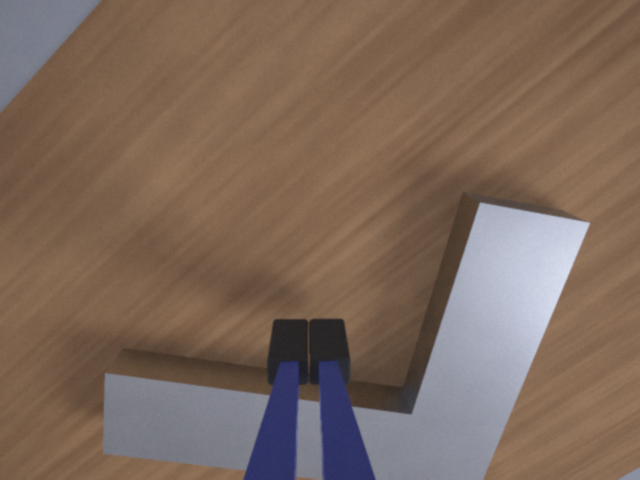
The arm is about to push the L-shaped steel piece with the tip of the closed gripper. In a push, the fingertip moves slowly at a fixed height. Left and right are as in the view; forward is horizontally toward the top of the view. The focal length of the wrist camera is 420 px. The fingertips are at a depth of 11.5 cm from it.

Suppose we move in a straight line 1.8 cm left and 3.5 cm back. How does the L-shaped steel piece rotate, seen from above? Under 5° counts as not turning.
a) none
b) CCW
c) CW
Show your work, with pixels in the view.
The push goes from (308, 330) to (249, 432).
In the view, it goes mostly down.
The center of mass is at (365, 388).
The push's line passes left of the center of mass.
Pushing down, left of the center of mass, turns it counterclockwise.
Answer: b

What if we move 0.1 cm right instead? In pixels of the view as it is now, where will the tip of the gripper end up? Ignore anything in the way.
(314, 330)

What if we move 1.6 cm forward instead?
(308, 276)

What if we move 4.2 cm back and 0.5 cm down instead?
(309, 434)

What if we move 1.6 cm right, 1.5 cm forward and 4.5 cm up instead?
(409, 397)
